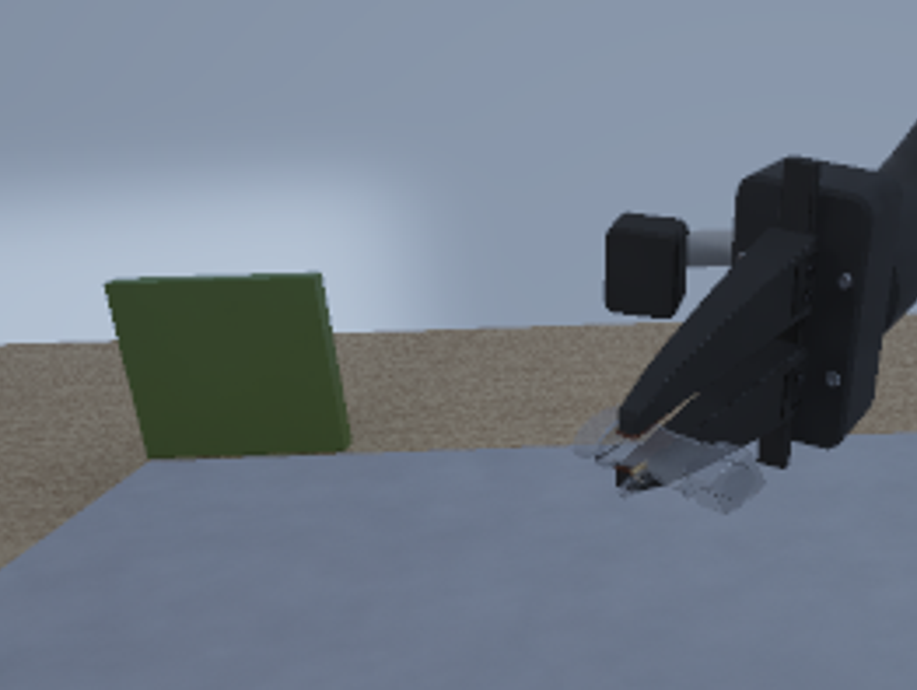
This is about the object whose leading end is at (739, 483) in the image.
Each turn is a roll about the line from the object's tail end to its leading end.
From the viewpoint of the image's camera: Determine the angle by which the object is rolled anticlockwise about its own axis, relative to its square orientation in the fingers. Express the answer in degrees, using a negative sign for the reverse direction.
24
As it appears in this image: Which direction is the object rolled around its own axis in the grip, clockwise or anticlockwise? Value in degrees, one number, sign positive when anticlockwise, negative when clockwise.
24
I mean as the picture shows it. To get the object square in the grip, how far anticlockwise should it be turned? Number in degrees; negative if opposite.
-24
